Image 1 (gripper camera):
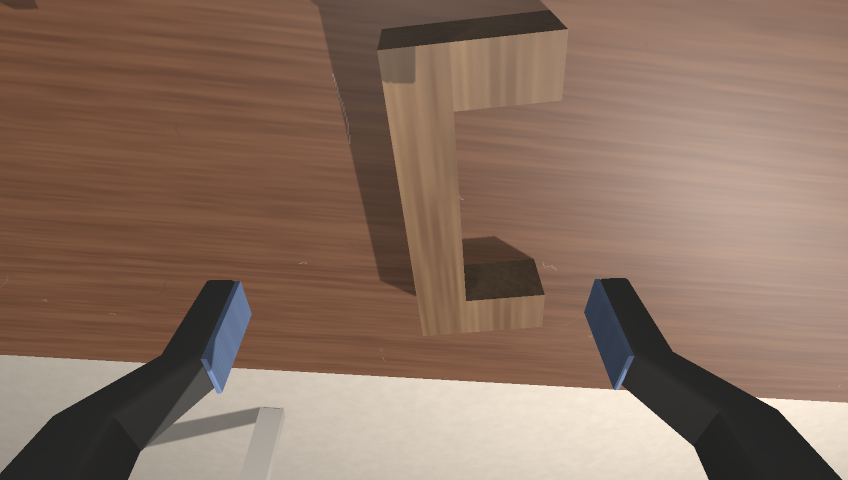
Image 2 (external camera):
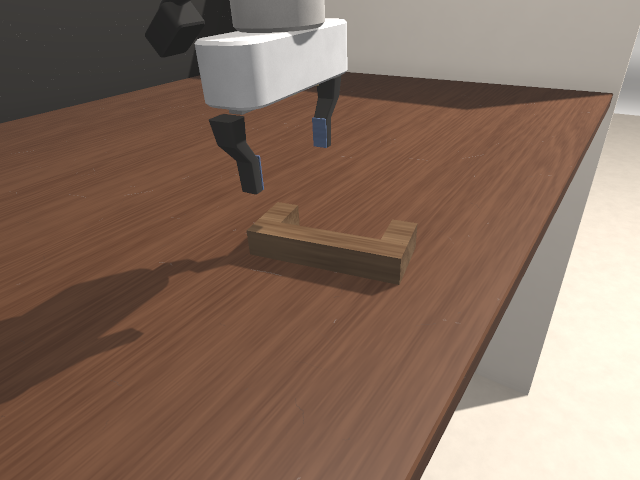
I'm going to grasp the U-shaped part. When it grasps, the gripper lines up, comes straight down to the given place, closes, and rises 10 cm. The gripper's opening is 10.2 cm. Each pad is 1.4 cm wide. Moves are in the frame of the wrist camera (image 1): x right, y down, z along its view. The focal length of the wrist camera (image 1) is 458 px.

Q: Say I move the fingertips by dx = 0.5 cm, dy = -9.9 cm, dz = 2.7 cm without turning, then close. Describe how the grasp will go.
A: It slips out as the fingers close.
